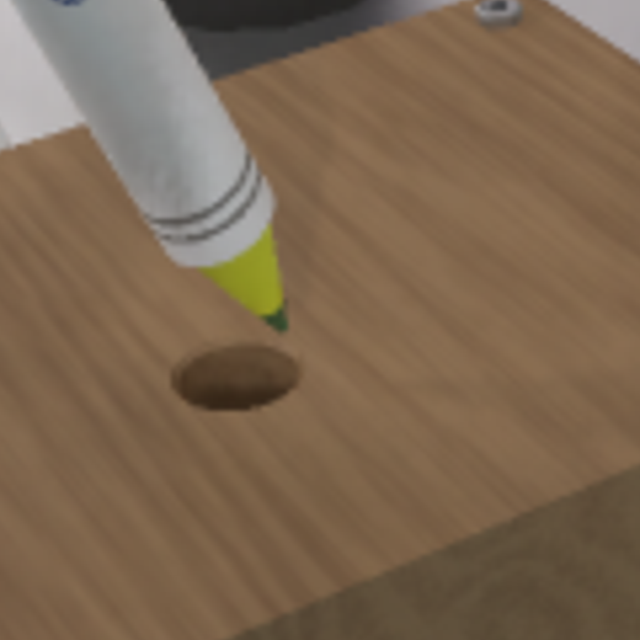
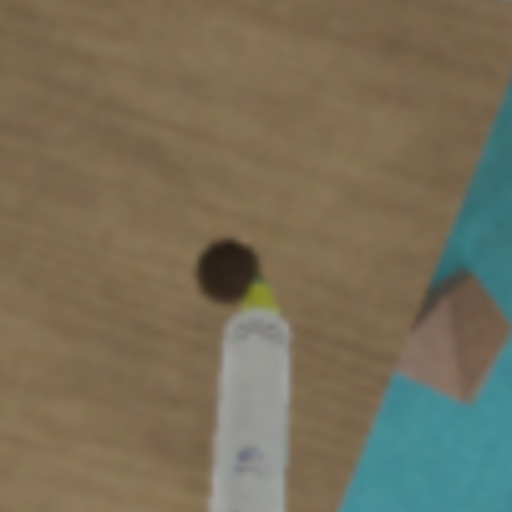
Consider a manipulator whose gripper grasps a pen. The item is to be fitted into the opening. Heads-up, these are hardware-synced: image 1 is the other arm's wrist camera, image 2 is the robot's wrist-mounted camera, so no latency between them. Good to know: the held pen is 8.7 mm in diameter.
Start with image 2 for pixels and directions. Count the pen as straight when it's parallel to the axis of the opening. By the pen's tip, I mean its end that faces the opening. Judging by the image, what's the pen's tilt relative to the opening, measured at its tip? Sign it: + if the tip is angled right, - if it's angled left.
3°
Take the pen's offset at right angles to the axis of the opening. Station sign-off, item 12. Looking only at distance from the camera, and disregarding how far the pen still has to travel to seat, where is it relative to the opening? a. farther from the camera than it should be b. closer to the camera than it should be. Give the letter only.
b
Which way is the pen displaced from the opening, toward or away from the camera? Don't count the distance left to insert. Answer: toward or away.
toward
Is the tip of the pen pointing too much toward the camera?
Yes
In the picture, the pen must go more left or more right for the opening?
More left
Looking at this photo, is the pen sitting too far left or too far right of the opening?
It's sitting too far right.
